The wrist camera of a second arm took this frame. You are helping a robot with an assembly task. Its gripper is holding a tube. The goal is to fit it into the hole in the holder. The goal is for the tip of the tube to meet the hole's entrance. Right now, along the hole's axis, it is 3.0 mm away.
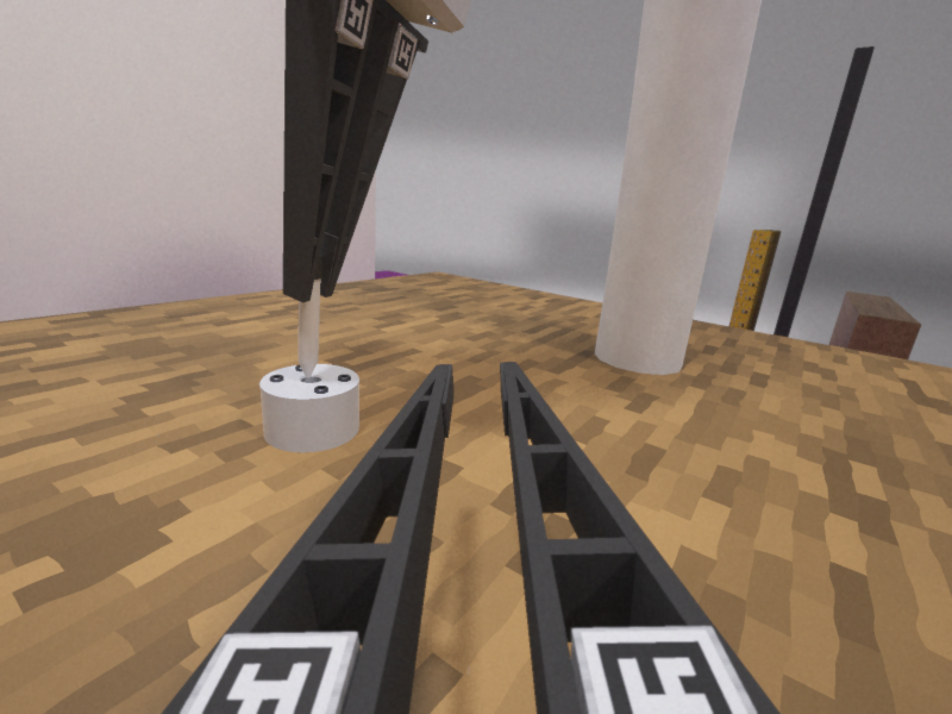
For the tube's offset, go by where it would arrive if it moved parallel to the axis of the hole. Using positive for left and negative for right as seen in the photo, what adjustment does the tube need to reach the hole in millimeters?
-1.6 mm
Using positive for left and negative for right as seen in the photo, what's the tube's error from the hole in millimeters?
+1.6 mm
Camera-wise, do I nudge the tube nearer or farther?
farther
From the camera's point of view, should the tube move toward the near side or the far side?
Toward the far side.
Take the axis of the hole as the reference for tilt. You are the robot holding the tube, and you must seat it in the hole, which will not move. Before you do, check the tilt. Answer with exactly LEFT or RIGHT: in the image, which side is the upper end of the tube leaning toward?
RIGHT
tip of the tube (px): [307, 376]
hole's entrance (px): [311, 378]
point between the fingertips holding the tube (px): [308, 295]
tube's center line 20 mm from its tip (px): [308, 339]
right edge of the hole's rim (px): [321, 378]
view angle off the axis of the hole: 68°
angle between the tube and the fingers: 11°
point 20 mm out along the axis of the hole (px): [310, 342]
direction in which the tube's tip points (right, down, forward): [-0.12, 0.95, 0.29]
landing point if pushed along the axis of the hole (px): [308, 382]
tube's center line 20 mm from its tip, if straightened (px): [306, 339]
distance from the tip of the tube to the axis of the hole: 4.8 mm
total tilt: 3°
